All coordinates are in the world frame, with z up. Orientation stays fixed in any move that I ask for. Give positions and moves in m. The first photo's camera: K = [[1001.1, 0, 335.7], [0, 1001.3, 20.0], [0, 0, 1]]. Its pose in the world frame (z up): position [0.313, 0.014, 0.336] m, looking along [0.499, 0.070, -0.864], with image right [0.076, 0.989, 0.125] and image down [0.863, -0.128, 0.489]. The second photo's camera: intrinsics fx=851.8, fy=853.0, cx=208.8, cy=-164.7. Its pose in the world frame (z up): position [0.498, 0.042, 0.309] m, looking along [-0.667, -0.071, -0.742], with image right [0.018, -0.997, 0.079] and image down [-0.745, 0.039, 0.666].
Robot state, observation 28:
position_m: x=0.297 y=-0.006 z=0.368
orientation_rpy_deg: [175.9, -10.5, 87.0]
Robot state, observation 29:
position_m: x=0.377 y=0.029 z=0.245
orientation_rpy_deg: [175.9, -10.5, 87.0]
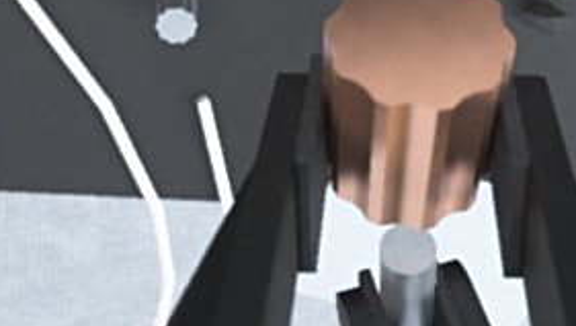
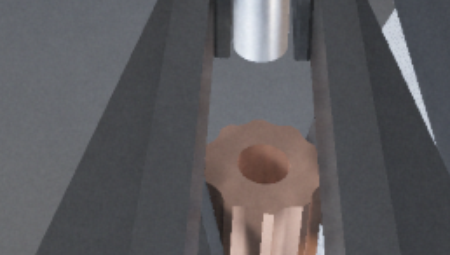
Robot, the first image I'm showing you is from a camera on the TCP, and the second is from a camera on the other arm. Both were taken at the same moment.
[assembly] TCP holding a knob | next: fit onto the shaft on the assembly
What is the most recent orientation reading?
[175.9, -10.5, 87.0]
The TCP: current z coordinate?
0.245 m
